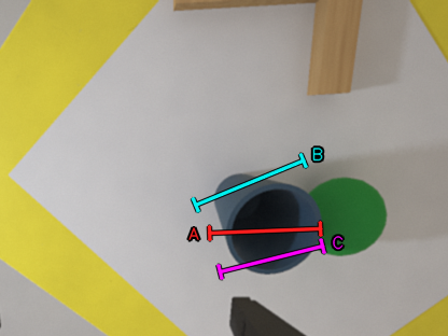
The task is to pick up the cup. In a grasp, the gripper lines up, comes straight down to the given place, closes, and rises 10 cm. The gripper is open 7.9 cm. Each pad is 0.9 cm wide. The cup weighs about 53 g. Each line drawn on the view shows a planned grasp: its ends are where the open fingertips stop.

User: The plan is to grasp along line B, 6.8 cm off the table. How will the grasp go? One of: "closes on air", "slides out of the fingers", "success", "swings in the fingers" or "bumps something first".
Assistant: slides out of the fingers
